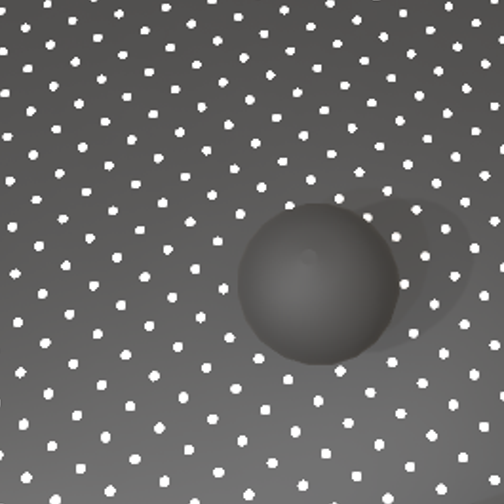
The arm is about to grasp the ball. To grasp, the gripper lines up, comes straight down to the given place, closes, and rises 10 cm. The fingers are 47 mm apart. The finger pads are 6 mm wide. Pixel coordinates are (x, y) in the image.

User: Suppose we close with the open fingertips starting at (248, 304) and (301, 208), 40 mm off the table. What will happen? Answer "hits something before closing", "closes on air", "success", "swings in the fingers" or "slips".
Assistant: hits something before closing
